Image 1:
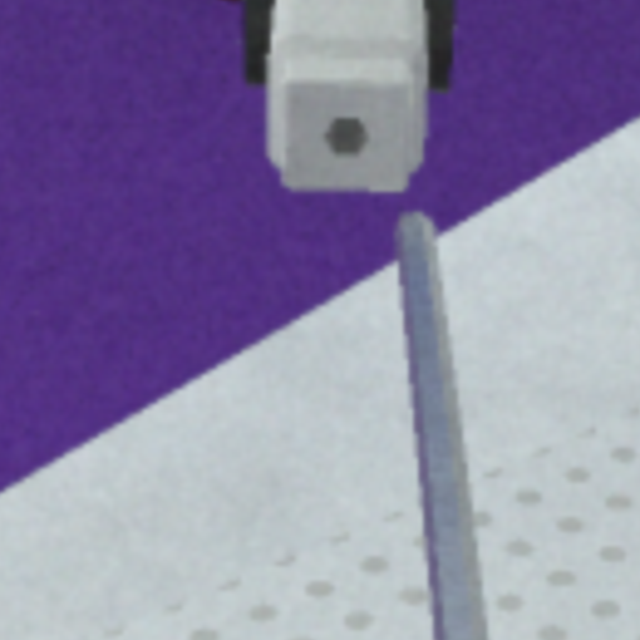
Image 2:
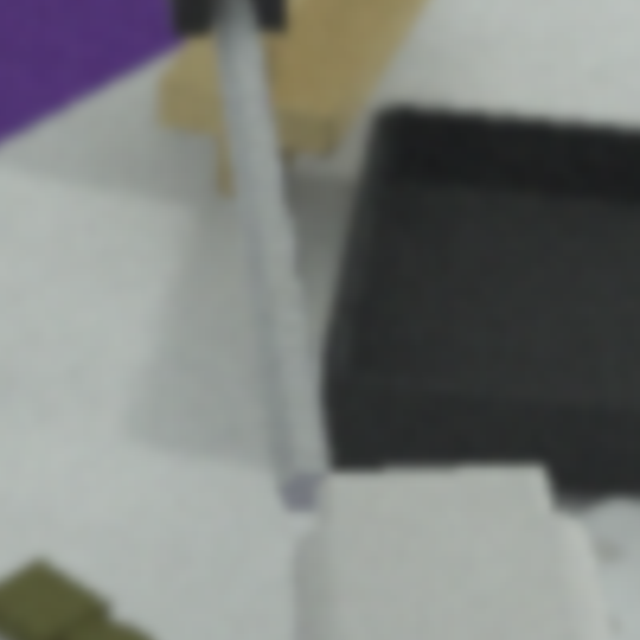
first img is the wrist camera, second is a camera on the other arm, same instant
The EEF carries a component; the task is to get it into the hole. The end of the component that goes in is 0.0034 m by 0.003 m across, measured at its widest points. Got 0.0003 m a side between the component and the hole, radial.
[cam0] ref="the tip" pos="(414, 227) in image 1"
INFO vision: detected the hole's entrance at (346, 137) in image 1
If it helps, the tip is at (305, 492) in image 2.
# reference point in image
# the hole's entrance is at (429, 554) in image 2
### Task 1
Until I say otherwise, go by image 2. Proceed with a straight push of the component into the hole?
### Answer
No. Swing the component's back end 2 deg right, pivoting on its tip. Roll it 14 deg clockwise, as seen from its back end. Move the component 6.2 mm right and 2.8 mm closer to the camera. Then guide it straight in.
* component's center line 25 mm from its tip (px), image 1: (432, 380)
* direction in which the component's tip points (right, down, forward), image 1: [0.05, -0.48, 0.87]
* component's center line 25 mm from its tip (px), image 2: (271, 265)
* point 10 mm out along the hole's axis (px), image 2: (414, 446)
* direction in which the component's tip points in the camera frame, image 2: [0.00, 0.51, -0.86]
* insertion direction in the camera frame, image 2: [-0.04, 0.51, -0.86]
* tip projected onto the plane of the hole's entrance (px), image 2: (314, 610)
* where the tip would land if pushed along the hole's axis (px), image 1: (411, 172)
